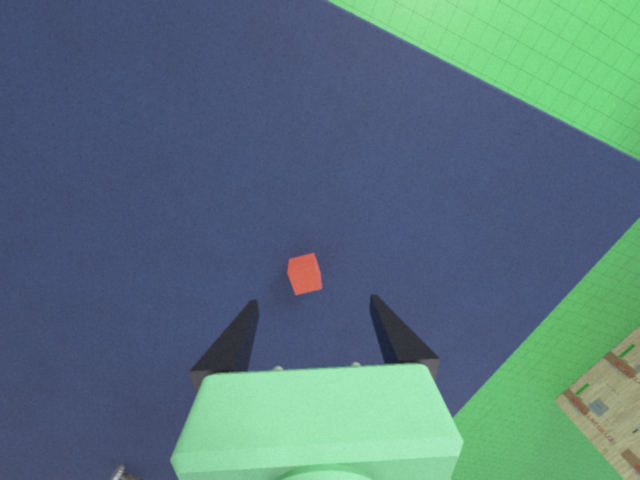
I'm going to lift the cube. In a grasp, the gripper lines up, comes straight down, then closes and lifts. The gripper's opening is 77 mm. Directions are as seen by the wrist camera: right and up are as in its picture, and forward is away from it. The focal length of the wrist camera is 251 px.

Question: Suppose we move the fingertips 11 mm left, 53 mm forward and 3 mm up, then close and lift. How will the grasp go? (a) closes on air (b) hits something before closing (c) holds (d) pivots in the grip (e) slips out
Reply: c

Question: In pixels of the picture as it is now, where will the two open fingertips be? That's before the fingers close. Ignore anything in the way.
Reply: (260, 288) and (345, 284)

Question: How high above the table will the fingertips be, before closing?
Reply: 12 mm

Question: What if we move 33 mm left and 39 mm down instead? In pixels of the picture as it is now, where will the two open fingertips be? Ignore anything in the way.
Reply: (209, 363) and (321, 358)

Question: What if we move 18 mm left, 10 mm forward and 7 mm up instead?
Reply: (237, 293) and (343, 289)

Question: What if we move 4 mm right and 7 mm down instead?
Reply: (263, 317) and (374, 312)

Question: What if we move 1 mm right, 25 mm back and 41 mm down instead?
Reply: (249, 388) and (380, 381)

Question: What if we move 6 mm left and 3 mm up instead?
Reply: (249, 302) and (361, 298)

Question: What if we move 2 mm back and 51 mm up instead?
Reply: (257, 233) and (369, 229)

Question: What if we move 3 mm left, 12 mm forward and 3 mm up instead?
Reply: (258, 299) and (362, 294)
